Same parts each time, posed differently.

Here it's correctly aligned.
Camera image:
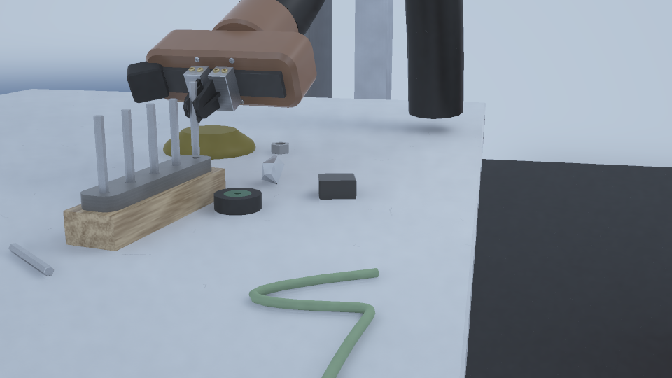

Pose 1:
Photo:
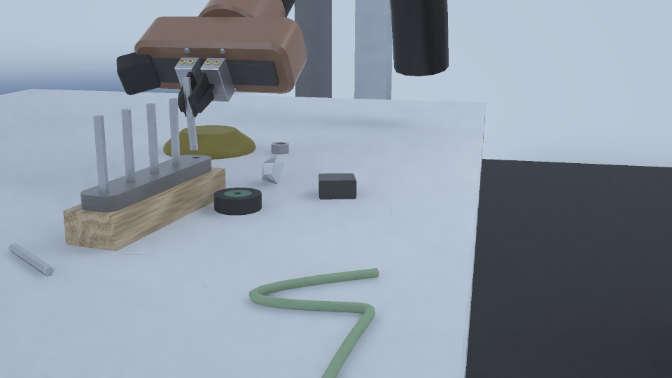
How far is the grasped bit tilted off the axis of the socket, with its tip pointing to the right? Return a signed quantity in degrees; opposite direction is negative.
4

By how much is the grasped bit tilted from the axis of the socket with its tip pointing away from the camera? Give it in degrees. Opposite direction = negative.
-2
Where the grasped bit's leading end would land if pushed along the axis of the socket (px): (194, 156)
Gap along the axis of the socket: 5.7 mm

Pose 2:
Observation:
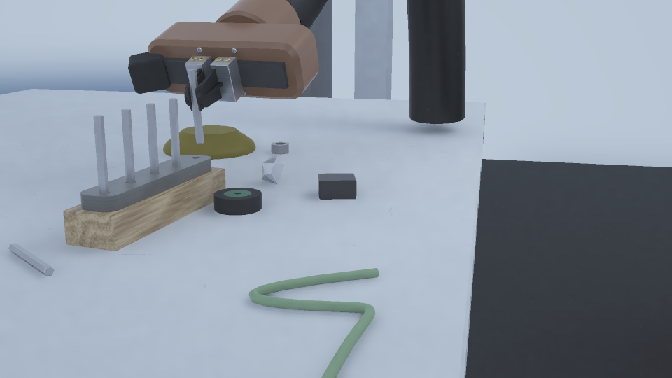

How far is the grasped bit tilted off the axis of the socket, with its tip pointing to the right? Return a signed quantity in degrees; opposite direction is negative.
4

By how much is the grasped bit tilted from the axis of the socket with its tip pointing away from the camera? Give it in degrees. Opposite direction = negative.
1
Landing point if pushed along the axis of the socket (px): (201, 157)
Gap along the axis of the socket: 13.1 mm

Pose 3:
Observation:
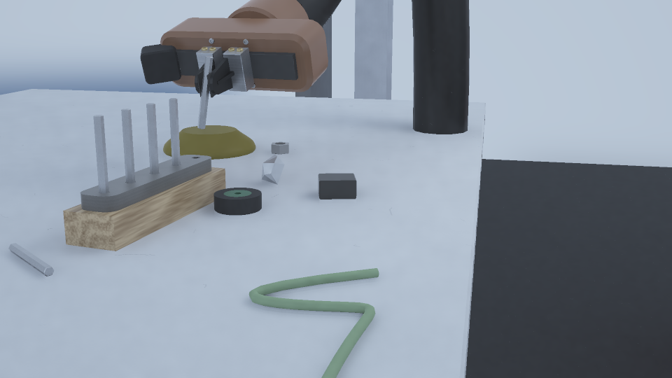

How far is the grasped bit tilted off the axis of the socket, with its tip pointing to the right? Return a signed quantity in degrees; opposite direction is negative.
-8

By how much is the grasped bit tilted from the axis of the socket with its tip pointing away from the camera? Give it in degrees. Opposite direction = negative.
5
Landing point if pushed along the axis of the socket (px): (202, 155)
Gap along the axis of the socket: 23.6 mm

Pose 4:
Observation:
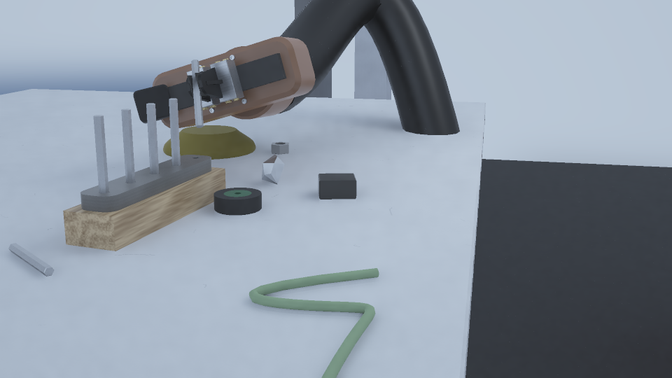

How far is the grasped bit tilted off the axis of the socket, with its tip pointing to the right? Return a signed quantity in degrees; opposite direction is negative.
1

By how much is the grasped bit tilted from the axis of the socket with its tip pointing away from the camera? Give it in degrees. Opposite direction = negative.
-33
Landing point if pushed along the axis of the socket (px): (200, 157)
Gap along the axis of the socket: 26.9 mm
